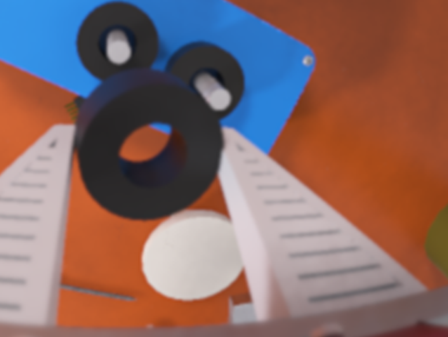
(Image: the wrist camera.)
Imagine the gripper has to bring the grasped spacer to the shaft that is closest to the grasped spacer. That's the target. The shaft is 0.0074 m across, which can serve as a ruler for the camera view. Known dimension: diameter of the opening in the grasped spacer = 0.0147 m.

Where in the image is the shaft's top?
(118, 52)
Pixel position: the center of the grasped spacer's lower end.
(140, 132)
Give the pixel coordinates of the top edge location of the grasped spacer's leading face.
(142, 67)
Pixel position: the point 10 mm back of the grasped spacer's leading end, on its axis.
(149, 149)
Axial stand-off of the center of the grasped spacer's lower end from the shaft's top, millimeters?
Unclear when looking along the axis: probably 40 to 55 mm. A look from the side would help.
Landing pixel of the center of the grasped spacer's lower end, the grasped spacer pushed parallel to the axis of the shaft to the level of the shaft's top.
(131, 88)
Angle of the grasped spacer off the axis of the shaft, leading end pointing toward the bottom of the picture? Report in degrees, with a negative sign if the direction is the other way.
-2
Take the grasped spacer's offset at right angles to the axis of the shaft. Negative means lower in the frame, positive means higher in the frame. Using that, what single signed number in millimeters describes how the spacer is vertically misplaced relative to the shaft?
-12.4 mm
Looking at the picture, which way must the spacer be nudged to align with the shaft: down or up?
Up
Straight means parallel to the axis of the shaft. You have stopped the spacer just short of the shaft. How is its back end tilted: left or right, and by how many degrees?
Right, 8°
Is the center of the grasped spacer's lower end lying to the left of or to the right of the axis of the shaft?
Right
